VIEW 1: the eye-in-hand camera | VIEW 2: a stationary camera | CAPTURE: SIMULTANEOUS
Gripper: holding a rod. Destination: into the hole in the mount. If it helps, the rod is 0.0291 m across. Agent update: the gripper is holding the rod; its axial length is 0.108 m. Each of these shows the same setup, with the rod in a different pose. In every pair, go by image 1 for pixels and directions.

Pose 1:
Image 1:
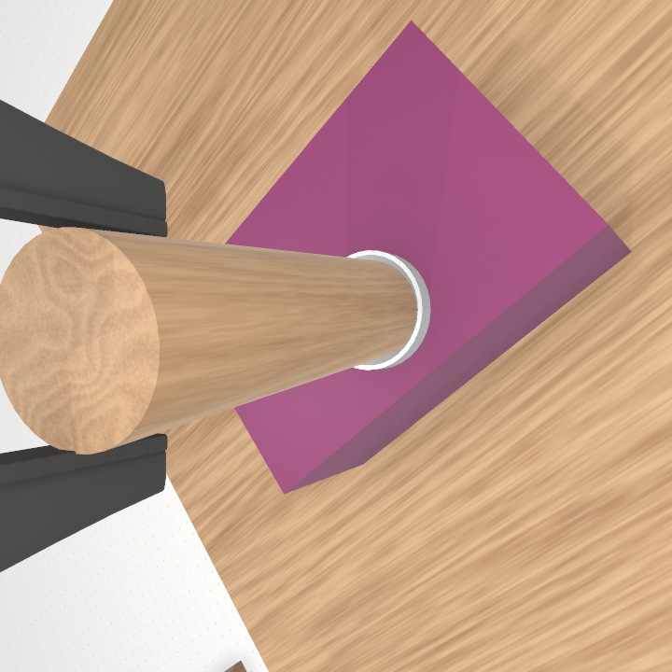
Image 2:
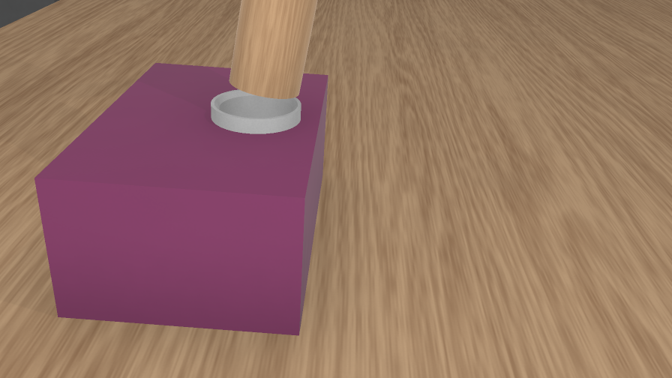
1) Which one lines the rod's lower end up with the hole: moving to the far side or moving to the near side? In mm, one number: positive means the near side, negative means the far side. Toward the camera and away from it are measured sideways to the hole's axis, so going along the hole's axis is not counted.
-4.3

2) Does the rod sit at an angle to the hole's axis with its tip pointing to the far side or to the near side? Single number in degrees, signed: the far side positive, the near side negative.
+8.5

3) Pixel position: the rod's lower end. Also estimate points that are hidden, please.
(369, 309)

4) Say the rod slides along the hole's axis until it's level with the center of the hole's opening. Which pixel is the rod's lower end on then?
(379, 310)

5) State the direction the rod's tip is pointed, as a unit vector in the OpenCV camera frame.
[0.41, -0.08, 0.91]

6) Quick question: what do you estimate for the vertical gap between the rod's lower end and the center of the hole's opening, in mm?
6.2

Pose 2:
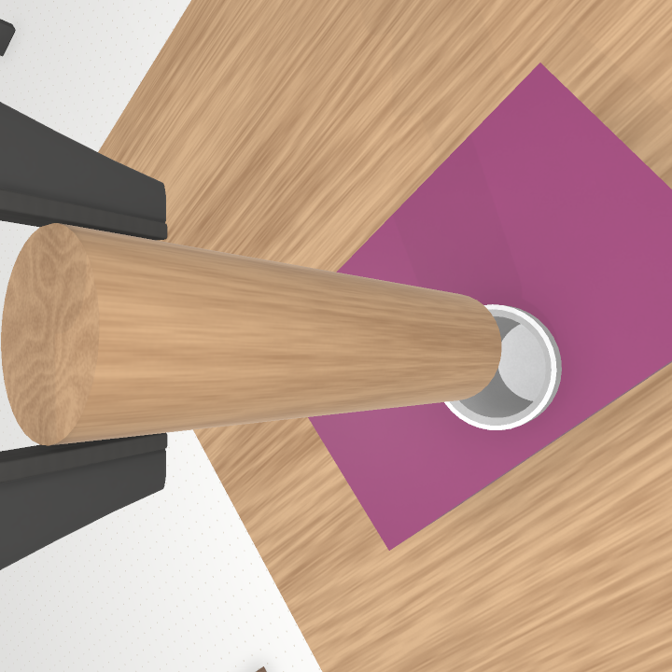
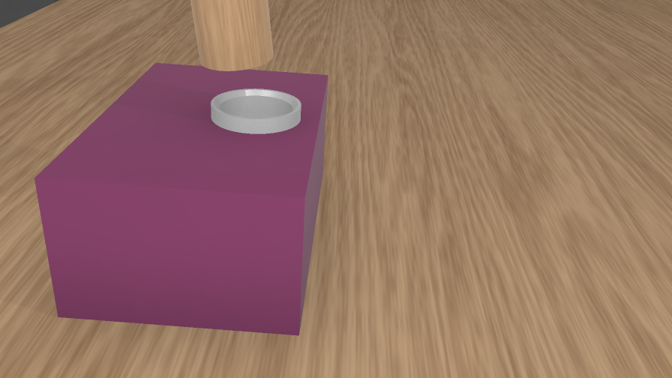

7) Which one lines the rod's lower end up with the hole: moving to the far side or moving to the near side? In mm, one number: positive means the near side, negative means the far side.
+4.2

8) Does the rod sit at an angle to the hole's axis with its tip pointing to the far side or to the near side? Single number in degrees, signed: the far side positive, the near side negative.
-6.8

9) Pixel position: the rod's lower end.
(451, 347)

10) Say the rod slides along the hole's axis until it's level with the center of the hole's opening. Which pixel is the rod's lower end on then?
(474, 346)

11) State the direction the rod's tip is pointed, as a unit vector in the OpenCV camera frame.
[0.65, 0.03, 0.76]

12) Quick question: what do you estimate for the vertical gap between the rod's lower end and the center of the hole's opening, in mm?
18.4

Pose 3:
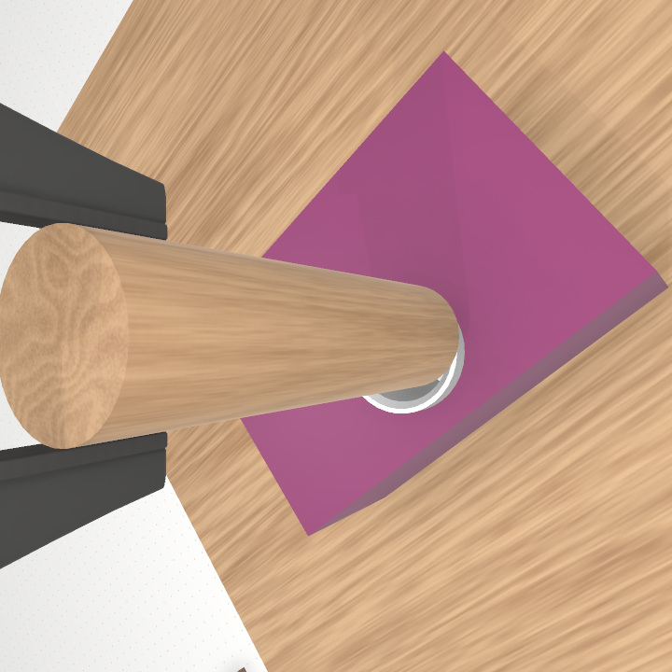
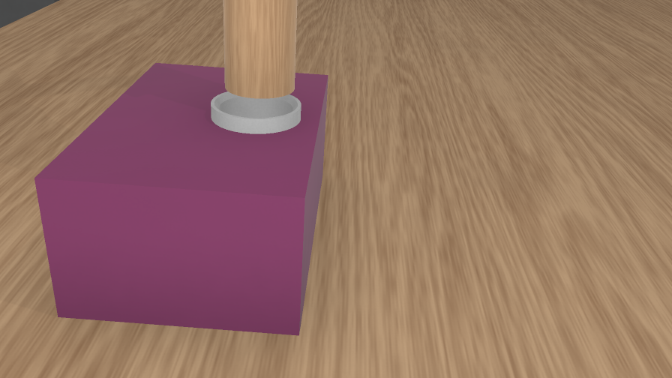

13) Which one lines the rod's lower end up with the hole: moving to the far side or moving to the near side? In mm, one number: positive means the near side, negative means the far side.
-6.3

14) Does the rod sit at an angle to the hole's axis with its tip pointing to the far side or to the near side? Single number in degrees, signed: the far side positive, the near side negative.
0.0

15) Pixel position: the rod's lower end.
(410, 335)

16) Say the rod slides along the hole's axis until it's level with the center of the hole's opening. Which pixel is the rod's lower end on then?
(416, 335)

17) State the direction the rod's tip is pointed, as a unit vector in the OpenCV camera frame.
[0.53, 0.00, 0.85]

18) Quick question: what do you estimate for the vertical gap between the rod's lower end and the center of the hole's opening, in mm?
4.4

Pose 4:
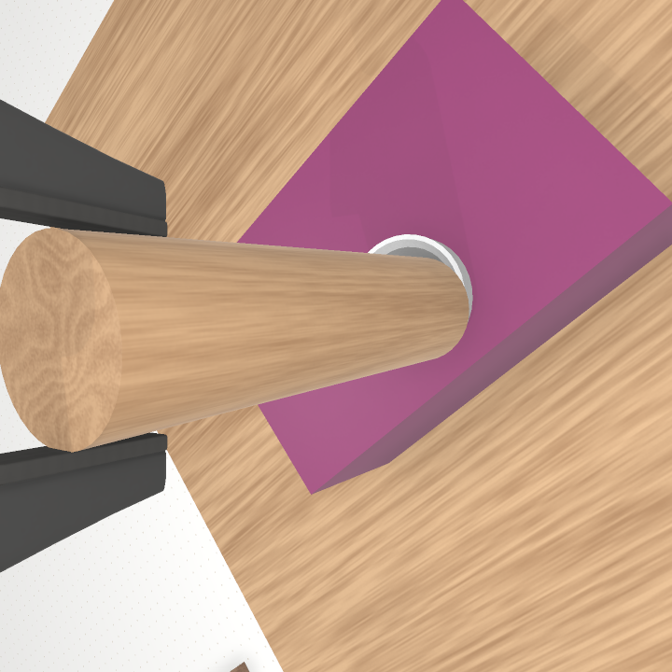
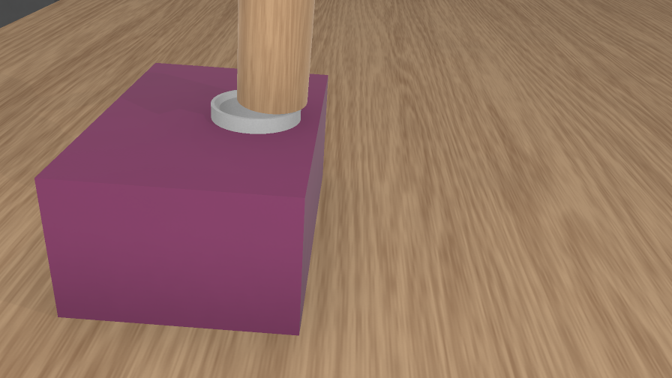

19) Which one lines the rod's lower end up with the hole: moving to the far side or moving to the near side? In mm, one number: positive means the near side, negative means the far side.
-6.2

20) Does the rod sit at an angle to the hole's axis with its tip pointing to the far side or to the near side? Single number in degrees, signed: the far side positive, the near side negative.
-1.4

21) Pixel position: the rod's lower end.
(419, 309)

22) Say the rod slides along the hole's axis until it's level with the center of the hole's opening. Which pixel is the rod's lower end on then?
(421, 309)

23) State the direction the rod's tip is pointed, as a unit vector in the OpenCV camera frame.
[0.56, -0.08, 0.82]

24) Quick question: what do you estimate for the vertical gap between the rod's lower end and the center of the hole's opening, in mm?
1.4

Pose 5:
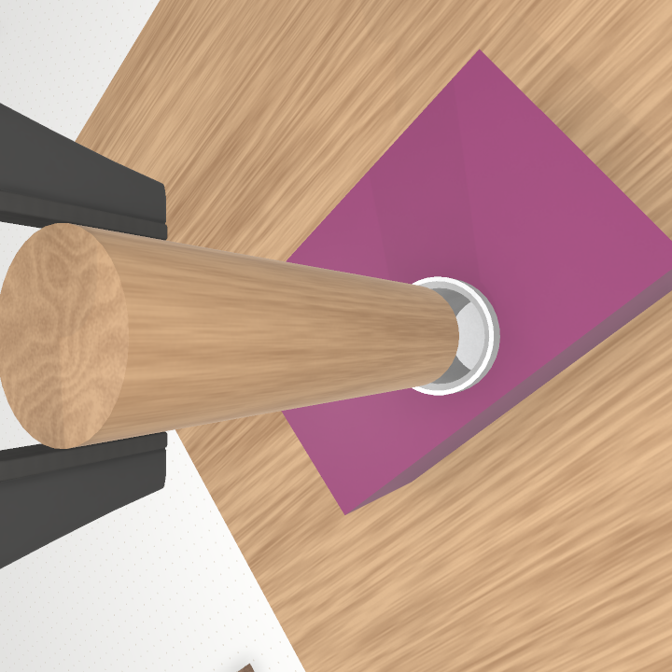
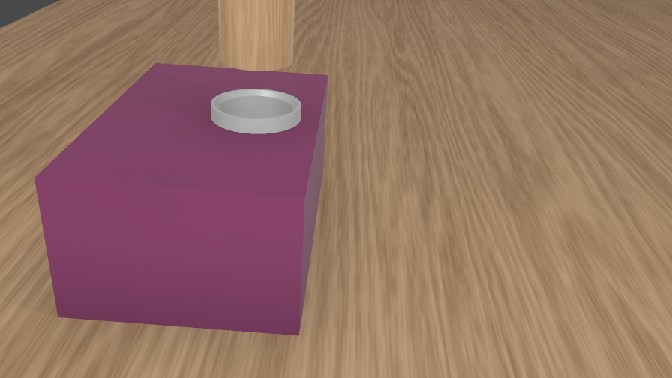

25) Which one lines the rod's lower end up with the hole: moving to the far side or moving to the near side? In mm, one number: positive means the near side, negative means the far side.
0.0

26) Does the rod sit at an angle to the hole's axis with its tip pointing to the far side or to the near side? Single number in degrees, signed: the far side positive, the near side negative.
0.0

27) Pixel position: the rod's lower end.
(410, 335)

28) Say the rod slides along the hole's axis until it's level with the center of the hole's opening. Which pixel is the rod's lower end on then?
(435, 335)

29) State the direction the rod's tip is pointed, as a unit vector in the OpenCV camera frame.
[0.53, 0.00, 0.85]

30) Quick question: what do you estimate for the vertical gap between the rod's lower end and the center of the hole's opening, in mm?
18.1
